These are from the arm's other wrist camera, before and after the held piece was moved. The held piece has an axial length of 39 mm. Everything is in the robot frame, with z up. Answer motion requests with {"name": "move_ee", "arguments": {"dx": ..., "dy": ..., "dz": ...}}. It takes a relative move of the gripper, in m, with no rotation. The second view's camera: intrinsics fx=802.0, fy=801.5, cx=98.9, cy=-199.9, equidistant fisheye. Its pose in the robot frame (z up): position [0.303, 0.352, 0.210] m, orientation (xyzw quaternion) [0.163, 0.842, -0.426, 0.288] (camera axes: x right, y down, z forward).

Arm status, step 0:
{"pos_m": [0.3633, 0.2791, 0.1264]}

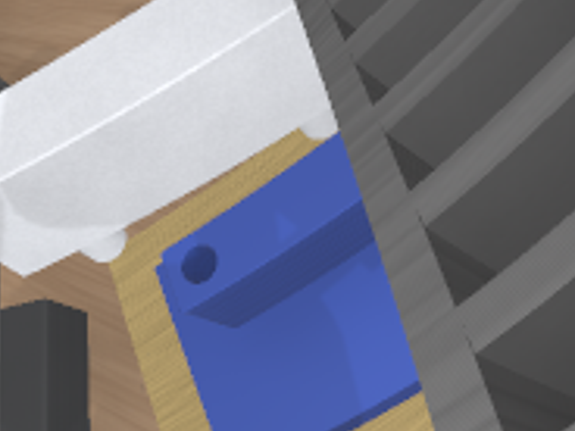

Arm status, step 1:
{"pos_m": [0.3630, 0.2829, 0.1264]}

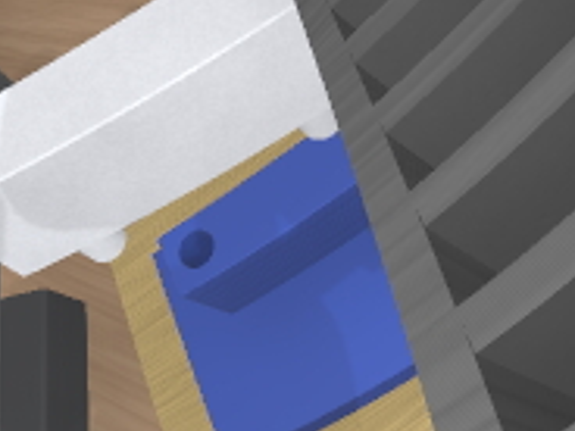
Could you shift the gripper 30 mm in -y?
{"name": "move_ee", "arguments": {"dx": 0.0000, "dy": -0.0300, "dz": 0.0000}}
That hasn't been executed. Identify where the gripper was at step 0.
[0.3633, 0.2791, 0.1264]
